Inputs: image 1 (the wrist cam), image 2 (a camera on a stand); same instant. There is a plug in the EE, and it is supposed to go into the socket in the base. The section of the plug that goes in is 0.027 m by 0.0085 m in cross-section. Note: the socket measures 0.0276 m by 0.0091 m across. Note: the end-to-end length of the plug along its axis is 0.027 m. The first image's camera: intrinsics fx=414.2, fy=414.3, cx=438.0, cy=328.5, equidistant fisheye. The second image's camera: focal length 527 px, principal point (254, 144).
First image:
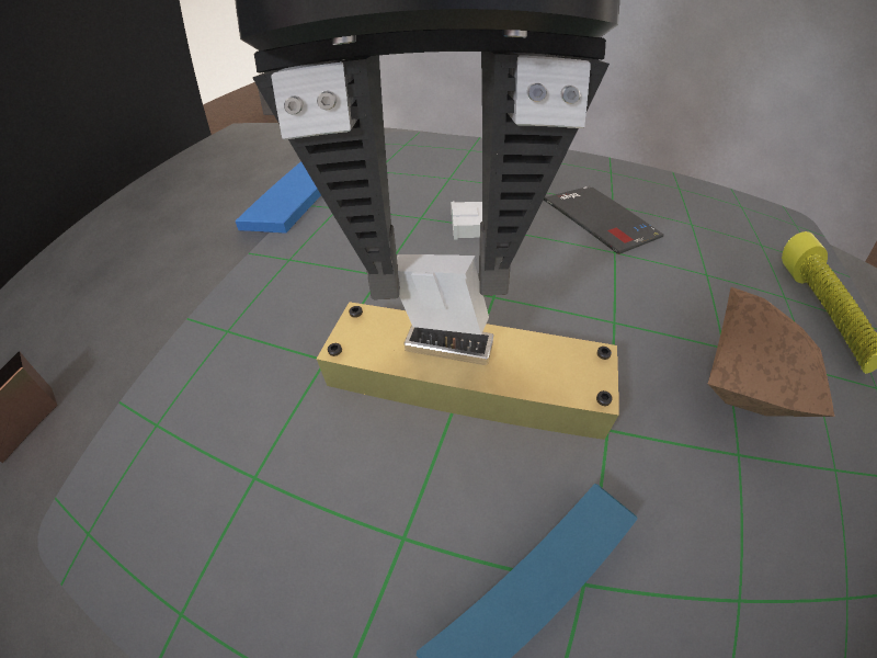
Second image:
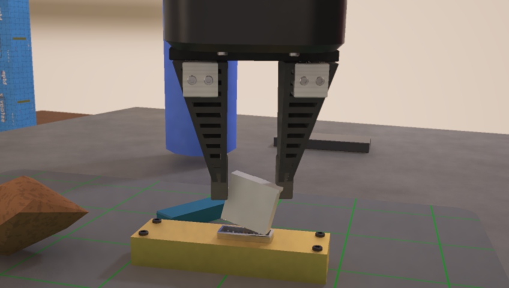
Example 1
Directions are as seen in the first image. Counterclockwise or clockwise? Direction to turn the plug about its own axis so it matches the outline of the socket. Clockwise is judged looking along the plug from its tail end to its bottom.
counterclockwise
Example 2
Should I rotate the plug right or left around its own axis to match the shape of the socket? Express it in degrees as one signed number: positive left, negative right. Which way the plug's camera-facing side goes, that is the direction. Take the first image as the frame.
-9
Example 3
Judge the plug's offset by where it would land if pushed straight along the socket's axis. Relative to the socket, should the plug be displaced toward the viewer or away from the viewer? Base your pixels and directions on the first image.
Toward the viewer
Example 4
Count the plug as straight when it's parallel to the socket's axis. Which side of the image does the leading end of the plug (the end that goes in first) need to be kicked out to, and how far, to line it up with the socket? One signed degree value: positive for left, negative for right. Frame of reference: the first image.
14°
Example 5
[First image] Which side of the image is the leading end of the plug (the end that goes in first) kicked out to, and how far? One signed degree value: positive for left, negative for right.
-14°
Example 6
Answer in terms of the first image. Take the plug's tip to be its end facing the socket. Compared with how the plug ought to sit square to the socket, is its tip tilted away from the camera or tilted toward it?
Toward it
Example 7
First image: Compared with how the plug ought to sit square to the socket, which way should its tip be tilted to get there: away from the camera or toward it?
Away from the camera
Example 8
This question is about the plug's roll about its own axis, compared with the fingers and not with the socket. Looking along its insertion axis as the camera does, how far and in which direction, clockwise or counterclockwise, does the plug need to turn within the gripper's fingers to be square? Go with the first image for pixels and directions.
It needs to turn 25° counterclockwise in the fingers.
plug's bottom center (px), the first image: (450, 322)
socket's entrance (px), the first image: (449, 338)
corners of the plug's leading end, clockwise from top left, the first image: (422, 311), (489, 317), (481, 335), (413, 327)
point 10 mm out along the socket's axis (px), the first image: (448, 318)
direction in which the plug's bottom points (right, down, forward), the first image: [0.27, 0.69, 0.67]
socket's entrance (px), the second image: (245, 230)
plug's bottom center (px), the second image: (245, 224)
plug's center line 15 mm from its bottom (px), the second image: (251, 200)
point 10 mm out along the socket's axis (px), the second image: (245, 213)
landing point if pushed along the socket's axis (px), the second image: (244, 232)
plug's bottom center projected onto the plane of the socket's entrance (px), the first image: (450, 331)
